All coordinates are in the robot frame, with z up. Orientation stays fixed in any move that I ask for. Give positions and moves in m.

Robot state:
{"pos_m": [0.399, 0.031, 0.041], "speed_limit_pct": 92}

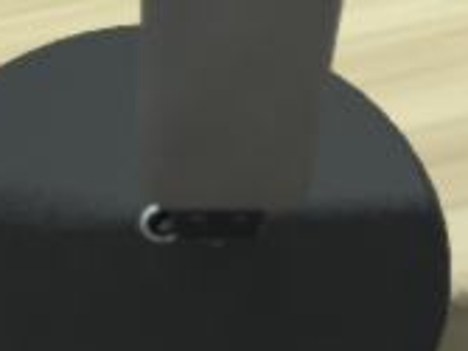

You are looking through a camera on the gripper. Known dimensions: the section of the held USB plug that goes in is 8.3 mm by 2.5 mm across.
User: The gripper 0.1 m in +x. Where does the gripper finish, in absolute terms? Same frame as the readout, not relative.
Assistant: [0.499, 0.031, 0.041]
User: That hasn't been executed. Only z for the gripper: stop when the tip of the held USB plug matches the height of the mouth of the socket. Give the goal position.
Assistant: [0.399, 0.031, 0.039]
